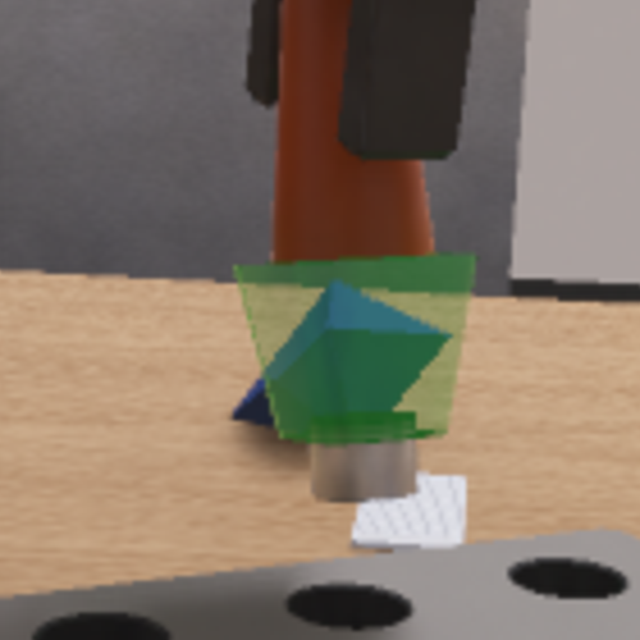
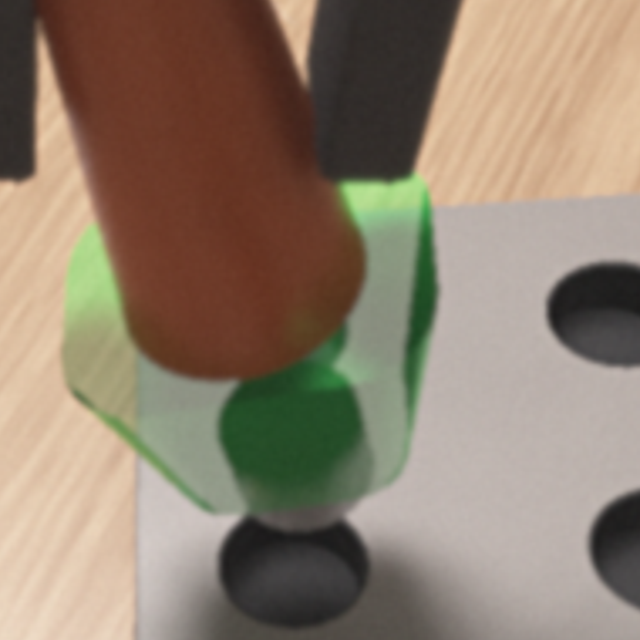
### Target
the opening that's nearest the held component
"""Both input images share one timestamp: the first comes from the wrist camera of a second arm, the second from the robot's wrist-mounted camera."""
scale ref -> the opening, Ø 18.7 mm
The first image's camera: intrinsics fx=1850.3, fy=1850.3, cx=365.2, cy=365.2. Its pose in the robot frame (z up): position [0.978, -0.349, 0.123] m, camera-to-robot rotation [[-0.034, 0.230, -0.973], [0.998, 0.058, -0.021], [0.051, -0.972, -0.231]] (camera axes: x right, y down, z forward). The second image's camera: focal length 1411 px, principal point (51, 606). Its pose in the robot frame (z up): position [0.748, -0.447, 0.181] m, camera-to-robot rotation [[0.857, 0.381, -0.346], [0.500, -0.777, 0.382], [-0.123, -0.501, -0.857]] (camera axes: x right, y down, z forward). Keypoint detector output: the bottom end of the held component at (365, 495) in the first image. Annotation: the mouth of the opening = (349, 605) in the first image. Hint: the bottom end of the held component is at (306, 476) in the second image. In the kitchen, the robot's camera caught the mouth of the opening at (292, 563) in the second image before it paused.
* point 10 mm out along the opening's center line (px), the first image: (352, 544)
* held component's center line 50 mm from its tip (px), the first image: (348, 165)
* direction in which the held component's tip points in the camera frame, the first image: [0.05, 1.00, 0.05]
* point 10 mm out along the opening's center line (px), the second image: (294, 521)
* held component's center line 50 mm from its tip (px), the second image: (207, 179)
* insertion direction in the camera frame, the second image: [0.12, 0.50, 0.86]
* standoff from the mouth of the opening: 18.1 mm
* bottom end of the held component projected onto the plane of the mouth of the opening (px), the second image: (302, 555)
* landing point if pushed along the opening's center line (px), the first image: (359, 607)
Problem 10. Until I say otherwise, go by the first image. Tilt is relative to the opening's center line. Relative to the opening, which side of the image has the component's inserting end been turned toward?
Right
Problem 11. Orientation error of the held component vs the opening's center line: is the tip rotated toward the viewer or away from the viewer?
toward
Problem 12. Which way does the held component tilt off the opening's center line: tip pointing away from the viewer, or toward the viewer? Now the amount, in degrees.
toward, 10.5°
